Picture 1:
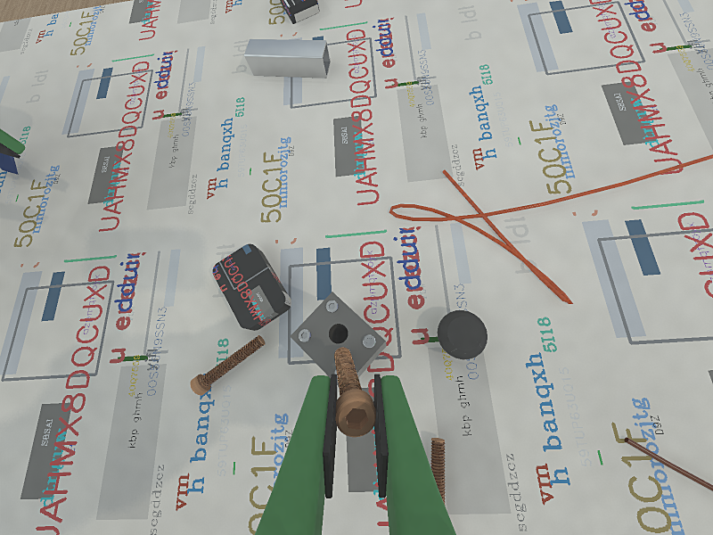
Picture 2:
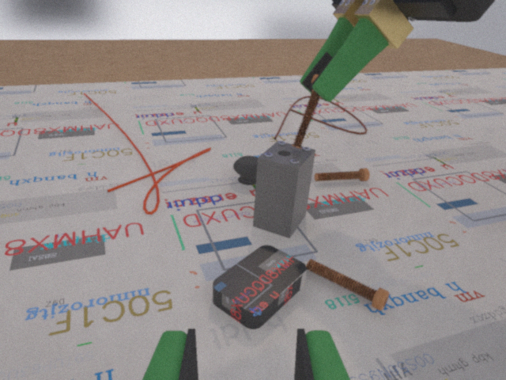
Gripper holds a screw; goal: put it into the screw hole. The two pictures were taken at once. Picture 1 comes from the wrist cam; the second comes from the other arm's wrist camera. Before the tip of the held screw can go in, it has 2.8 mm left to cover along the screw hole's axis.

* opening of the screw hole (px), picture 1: (338, 333)
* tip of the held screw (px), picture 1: (342, 355)
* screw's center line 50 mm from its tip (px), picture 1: (356, 415)
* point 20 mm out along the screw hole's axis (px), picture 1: (330, 329)
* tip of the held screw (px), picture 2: (296, 147)
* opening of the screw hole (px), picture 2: (284, 153)
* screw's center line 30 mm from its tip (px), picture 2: (311, 107)
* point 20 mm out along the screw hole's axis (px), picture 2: (287, 126)
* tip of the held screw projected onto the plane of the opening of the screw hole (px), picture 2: (295, 150)
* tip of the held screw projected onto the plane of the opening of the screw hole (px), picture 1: (343, 355)
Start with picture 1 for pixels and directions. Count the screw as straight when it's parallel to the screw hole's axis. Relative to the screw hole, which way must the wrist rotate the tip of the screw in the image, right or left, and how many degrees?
Right, 13 degrees
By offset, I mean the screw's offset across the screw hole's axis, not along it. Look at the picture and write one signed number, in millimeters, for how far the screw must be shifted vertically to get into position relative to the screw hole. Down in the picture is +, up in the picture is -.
-10.1 mm
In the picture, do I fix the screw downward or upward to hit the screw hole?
Fix it upward in the picture.
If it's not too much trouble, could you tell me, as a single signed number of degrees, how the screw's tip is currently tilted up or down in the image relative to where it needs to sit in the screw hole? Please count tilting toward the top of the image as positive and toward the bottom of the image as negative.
+21°
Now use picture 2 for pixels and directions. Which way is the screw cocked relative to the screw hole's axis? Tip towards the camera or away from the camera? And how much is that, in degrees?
towards, 21°
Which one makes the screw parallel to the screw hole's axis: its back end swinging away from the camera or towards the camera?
towards
